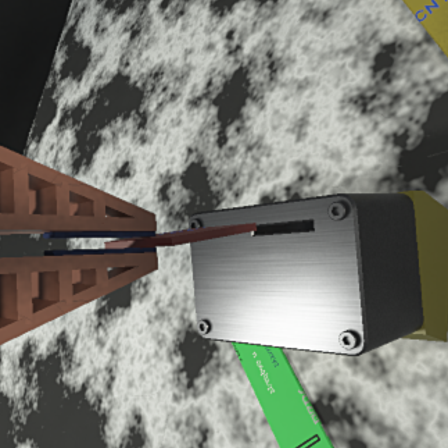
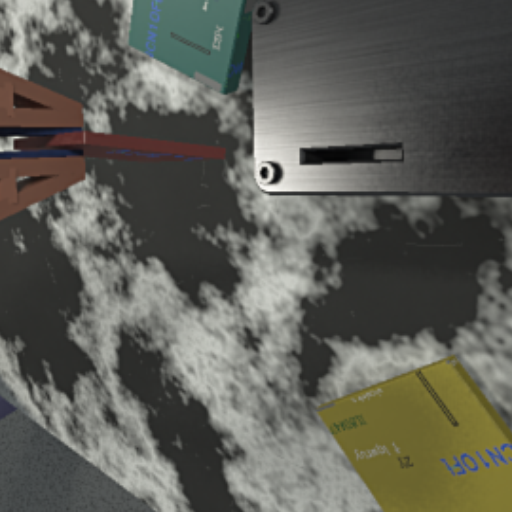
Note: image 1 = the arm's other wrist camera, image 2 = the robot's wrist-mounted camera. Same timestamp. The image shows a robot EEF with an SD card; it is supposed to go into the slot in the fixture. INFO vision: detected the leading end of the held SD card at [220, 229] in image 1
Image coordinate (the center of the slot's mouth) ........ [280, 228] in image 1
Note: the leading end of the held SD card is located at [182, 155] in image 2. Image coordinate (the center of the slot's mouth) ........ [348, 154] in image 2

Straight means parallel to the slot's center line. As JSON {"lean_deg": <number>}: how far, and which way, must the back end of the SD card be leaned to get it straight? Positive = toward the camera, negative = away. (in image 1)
{"lean_deg": -3}
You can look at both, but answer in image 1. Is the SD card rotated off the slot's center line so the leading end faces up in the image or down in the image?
Up
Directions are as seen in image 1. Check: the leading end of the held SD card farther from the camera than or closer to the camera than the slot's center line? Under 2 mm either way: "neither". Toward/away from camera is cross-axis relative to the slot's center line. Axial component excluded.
Closer
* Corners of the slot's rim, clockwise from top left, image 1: [252, 226], [312, 221], [312, 229], [252, 234]
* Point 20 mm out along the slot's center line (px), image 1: [244, 231]
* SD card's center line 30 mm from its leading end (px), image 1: [142, 242]
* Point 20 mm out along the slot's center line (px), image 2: [292, 152]
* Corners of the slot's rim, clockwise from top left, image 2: [302, 150], [400, 145], [400, 158], [302, 162]
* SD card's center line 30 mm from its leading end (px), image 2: [55, 141]
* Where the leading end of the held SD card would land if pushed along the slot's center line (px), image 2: [311, 160]
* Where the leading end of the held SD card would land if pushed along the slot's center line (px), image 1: [305, 223]
